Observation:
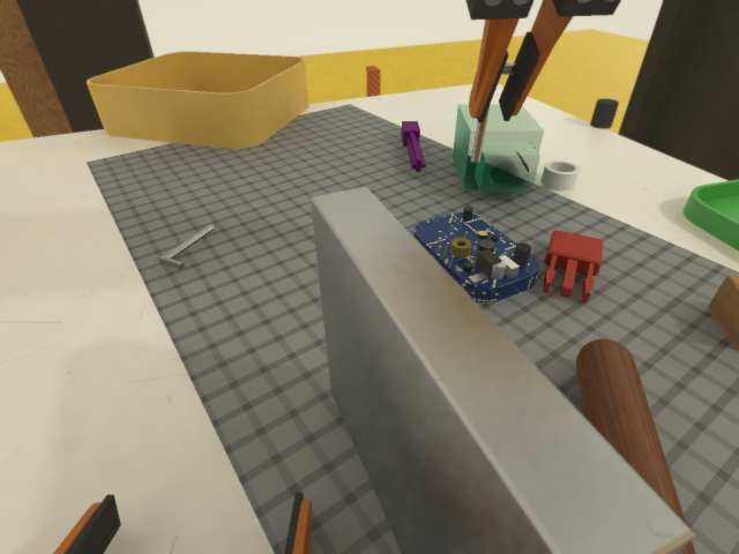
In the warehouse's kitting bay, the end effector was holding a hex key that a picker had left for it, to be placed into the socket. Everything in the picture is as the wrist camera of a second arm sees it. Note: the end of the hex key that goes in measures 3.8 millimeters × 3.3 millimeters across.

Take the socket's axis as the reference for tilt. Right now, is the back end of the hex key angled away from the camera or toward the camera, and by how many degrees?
Away from the camera, 13 degrees
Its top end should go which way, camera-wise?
Toward the camera.
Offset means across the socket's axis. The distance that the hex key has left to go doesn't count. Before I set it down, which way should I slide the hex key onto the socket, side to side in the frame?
Left
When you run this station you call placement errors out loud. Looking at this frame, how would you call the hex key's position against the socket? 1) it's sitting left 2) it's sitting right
2
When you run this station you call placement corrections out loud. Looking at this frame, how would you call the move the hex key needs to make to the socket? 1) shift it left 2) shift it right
1
